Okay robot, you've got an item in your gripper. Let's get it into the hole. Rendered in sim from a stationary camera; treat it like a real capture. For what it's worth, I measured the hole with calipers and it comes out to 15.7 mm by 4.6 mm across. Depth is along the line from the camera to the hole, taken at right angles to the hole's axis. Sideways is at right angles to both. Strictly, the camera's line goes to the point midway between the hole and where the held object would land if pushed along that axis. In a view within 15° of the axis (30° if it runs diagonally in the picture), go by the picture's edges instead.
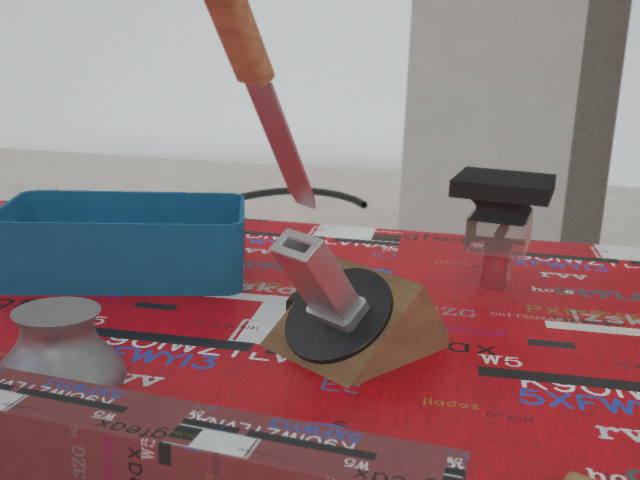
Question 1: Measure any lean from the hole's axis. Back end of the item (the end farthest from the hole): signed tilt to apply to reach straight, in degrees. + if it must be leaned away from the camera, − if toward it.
12°
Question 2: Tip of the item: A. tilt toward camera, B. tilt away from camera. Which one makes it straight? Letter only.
A
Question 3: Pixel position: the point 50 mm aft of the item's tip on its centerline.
[273, 123]
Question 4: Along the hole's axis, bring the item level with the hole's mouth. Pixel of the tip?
[319, 226]
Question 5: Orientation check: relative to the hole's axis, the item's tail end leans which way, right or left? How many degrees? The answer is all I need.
Right, 7°
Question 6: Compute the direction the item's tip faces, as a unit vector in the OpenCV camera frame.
[0.24, 0.60, 0.76]
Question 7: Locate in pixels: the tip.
[306, 205]
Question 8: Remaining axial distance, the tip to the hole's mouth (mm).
13.5 mm
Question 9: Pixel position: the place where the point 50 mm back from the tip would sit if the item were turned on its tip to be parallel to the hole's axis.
[252, 117]
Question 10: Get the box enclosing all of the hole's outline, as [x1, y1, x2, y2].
[280, 236, 310, 252]
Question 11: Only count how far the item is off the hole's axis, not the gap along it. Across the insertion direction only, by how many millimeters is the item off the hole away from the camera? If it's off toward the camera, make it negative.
+1.8 mm
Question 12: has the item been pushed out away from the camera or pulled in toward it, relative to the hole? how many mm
pushed out away from the camera, 1.8 mm
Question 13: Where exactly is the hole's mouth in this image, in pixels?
[295, 244]
